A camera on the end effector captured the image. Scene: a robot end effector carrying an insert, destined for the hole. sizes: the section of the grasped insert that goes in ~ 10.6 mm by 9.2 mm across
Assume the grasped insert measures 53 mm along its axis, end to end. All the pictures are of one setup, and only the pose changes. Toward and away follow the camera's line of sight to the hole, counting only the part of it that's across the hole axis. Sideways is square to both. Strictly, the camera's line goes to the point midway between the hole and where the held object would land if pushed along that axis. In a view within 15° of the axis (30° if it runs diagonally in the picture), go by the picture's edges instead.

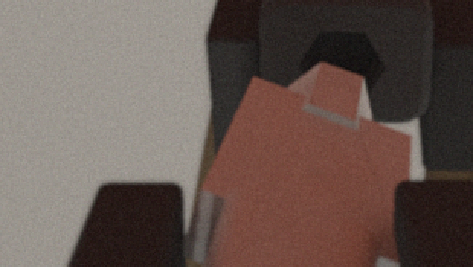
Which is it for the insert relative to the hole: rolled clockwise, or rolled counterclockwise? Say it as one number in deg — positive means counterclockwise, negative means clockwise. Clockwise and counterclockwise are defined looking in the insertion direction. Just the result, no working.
-18

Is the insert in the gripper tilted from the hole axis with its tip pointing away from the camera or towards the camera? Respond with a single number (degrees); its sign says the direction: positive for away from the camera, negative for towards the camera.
-1

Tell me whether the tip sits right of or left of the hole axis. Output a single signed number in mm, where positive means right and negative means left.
-1.1

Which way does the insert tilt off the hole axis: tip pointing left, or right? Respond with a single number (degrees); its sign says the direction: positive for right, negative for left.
+5
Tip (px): [330, 100]

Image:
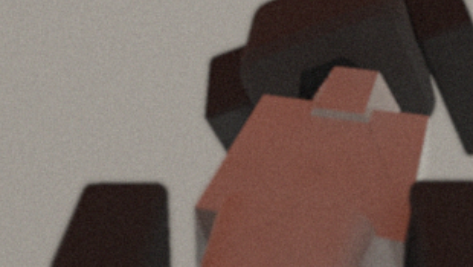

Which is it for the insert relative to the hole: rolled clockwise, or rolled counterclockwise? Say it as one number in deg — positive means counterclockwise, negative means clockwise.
-23

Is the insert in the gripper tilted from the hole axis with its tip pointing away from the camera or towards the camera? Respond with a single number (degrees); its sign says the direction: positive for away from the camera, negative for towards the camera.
+1

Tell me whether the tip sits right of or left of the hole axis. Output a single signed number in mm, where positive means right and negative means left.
+2.4

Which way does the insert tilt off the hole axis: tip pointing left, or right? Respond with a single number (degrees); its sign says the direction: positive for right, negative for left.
+12
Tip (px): [356, 102]

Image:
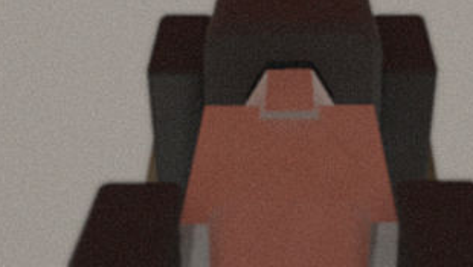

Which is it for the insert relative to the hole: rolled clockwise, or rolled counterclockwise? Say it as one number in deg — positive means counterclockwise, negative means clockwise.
0

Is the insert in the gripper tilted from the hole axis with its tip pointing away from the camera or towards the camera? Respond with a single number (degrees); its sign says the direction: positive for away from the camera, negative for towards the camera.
0

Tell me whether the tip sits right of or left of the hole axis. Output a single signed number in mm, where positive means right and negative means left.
0.0

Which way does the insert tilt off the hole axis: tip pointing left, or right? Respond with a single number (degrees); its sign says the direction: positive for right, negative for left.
0
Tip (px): [289, 103]

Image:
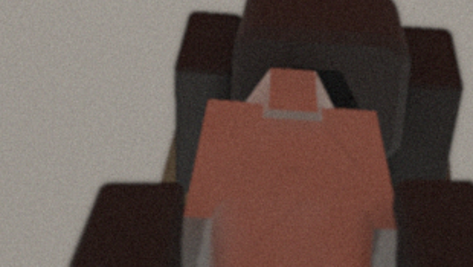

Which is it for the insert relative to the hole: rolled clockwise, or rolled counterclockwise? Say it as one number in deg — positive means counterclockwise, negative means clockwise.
-1

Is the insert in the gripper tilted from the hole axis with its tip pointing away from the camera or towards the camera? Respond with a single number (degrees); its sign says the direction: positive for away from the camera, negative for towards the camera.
+1

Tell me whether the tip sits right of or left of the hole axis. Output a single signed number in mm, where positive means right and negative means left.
-3.1

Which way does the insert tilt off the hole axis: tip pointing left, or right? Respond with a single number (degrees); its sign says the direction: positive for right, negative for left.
-2
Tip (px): [289, 103]

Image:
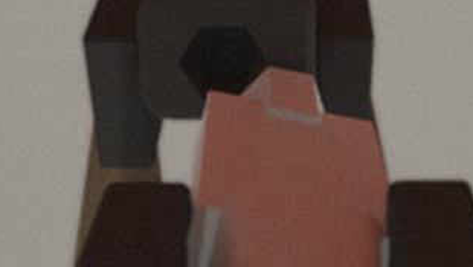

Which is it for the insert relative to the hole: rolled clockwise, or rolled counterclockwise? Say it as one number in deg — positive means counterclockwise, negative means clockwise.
-14

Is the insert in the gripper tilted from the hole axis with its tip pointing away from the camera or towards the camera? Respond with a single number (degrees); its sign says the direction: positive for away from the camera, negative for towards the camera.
0

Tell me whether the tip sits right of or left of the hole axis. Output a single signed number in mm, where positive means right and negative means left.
+7.5

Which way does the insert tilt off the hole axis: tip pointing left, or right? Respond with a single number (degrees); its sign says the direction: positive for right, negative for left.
-3
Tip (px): [281, 103]

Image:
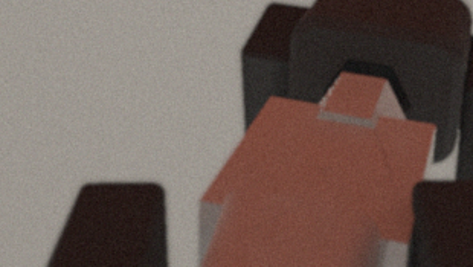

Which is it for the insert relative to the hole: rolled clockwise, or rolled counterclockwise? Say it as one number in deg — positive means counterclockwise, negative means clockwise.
0

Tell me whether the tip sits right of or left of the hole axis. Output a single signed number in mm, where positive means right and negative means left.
0.0

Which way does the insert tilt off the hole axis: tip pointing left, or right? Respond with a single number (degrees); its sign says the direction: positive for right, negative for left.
0
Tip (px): [362, 109]

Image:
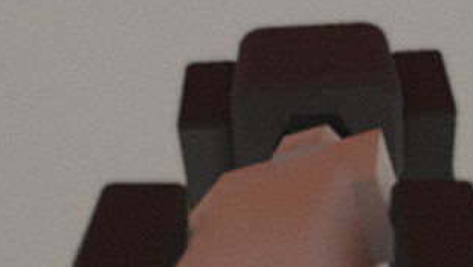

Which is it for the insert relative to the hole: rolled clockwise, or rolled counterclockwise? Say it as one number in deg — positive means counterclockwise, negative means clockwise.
+15

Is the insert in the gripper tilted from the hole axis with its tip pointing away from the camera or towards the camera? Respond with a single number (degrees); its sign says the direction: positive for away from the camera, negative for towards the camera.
+22

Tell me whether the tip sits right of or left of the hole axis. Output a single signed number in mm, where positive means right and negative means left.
0.0

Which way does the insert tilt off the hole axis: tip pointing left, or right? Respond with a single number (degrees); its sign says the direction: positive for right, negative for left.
+6
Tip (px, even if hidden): [316, 166]

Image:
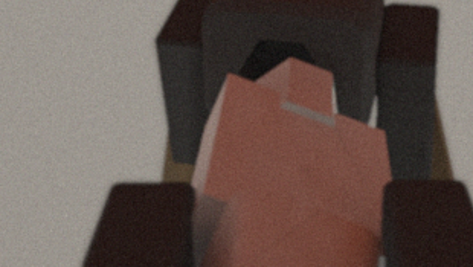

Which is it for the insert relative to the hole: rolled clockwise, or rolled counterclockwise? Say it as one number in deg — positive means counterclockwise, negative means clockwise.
-22

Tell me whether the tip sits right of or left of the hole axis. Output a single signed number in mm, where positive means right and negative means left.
+2.6

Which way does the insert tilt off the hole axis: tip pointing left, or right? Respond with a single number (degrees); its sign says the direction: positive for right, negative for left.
-10
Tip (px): [296, 95]
